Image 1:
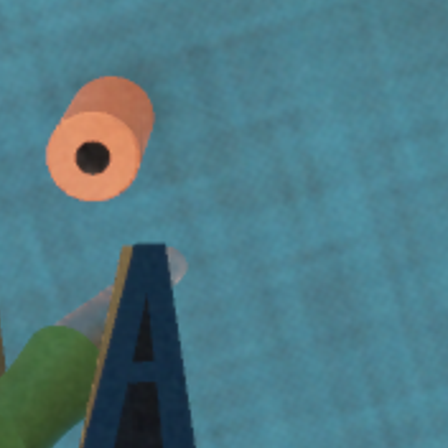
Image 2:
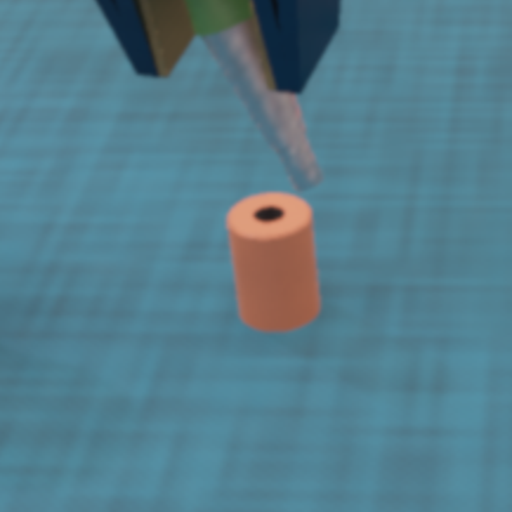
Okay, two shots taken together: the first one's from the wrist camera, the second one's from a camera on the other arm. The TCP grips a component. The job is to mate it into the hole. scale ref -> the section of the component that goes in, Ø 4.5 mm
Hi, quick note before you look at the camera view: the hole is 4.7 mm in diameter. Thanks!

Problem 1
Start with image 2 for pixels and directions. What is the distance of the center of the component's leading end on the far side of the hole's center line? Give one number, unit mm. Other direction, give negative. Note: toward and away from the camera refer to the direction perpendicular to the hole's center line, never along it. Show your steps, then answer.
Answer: Image 2: tip at [309, 183], hole at [269, 214]
Image 1: tip at [171, 262], hole at [92, 157]
Let g be the gap along the axis, d the offset away from image 2's camera, and s the offset to the right in image 2
s ≈ 6.3 mm
In image 2 it looks 3.6 mm out along the axis: 0.86 g + 0.51 d - 0.01 s = 3.6
In image 1 it looks 14.7 mm across the axis (right is positive): -0.79 d + 0.61 s = 14.7
Solving: g = 12.4 mm, d = -13.7 mm
=> -13.7
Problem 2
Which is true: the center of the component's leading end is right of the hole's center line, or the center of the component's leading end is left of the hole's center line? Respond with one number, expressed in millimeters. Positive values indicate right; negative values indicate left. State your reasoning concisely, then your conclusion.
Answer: Tip at [309, 183], hole at [269, 214]
Gap along the axis ≈ 12.5 mm
Pushed straight in, it lands at [316, 259]
Its miss has a component of 42.6 px right
Scale that way ≈ 6.76 px/mm
Offset = 42.6 / 6.76 = 6.3 mm
=> 6.3
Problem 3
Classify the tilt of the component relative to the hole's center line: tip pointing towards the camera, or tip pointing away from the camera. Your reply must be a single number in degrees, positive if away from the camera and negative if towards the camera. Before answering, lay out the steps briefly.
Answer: If it were straight, the component would be seen about 60° from end-on
It's seen about 69° from end-on
Its tail end leans 69 - 60 = 9° away from the camera, so its tip points towards the camera
=> -9
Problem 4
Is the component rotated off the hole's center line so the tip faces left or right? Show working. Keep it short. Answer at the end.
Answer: Tip at [309, 183]
20 mm back along its center line: [248, 54]
If it were straight, that would be at [297, 50]
The difference has a component of 48.7 px left
At about 7.57 px/mm, that's 48.7 / 7.57 = 6.4 mm
Its tail end leans asin(6.4 / 20) = 19° that way, so its tip points right
=> right
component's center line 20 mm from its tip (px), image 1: [92, 344]
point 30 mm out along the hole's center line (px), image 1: [47, 254]
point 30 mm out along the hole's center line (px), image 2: [247, 28]
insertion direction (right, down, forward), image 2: [0.04, 0.78, 0.63]
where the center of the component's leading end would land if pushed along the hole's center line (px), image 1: [180, 222]
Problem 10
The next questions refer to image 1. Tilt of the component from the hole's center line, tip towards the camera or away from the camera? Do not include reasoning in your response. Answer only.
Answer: towards
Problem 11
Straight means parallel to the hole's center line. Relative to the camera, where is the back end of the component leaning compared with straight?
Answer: Away from the camera
